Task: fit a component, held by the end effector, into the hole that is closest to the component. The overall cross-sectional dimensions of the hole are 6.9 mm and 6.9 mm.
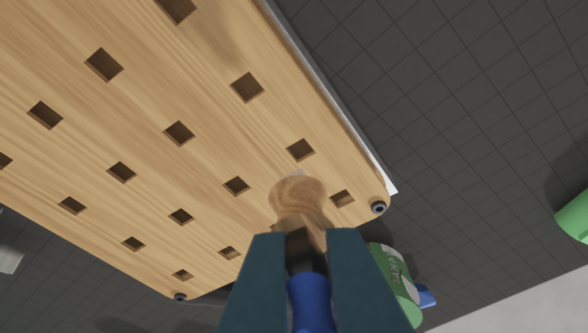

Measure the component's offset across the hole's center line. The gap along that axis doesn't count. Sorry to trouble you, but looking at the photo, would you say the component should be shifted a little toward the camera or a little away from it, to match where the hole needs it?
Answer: away
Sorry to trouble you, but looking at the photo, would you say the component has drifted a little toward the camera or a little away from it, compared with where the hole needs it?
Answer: toward
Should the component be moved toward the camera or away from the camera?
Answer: away from the camera
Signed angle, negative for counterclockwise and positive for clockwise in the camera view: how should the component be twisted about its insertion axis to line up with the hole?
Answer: -8°
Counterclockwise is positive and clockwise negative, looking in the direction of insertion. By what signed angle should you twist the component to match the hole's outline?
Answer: +8°
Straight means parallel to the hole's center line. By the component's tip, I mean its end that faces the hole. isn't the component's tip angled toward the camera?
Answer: no
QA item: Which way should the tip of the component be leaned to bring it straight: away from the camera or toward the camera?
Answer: The tip should be leaned 2° toward the camera.
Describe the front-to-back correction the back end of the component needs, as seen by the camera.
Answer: Leaning away from the camera
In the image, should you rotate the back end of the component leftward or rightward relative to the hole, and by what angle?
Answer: Leftward, 3°
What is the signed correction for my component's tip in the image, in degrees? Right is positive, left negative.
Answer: 3°
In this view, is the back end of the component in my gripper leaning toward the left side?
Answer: No
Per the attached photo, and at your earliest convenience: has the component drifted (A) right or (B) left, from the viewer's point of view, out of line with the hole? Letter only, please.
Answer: B
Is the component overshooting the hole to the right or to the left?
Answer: left
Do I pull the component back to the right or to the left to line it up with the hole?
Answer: right
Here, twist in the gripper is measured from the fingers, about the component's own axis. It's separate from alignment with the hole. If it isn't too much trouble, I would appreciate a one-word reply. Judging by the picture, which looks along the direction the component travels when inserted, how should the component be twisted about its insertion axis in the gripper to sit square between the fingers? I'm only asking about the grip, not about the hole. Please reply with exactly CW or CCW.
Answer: CW
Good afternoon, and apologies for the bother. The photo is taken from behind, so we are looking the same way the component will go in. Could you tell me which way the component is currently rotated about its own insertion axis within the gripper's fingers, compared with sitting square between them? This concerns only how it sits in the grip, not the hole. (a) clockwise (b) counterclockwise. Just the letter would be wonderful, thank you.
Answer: b
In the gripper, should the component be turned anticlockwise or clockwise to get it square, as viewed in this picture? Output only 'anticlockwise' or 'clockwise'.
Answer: clockwise
